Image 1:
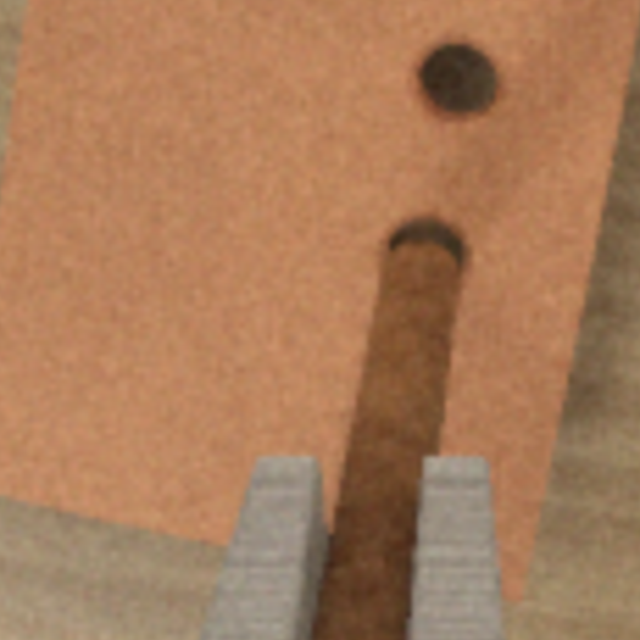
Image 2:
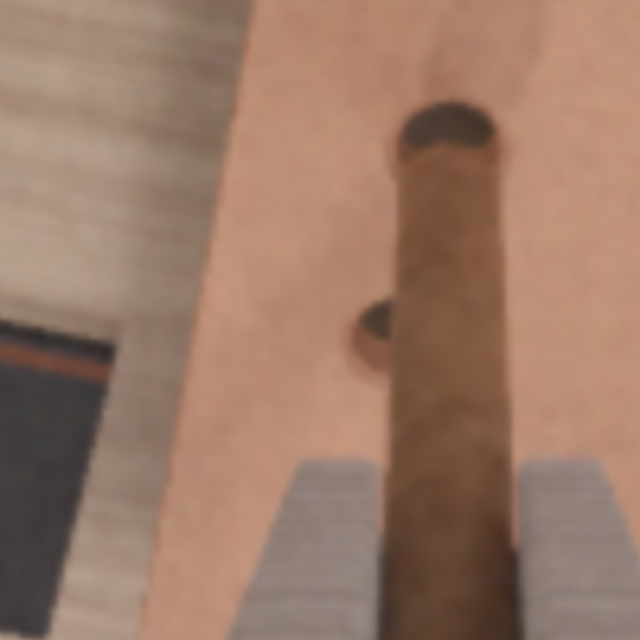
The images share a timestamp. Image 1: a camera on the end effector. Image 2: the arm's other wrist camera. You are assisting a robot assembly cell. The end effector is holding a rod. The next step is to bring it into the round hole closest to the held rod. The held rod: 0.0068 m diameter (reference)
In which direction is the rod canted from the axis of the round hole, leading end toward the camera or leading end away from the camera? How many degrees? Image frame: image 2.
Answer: Away, 8.2°
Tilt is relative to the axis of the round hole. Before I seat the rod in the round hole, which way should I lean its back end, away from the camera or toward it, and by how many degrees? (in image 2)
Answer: Away from the camera, by 8.2 degrees.
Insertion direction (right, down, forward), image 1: [0.06, -0.09, 0.99]
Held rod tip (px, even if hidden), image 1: (421, 274)
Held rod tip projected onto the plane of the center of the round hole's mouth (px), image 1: (425, 260)
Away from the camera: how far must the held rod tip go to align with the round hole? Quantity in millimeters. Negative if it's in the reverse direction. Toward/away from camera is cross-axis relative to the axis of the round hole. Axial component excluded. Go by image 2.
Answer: 0.0
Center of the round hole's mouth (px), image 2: (449, 153)
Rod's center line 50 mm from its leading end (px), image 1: (371, 592)
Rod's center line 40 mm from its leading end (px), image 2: (449, 514)
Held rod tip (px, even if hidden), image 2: (449, 187)
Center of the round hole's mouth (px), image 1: (424, 260)
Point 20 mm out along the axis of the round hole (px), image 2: (454, 331)
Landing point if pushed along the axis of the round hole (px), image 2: (448, 153)
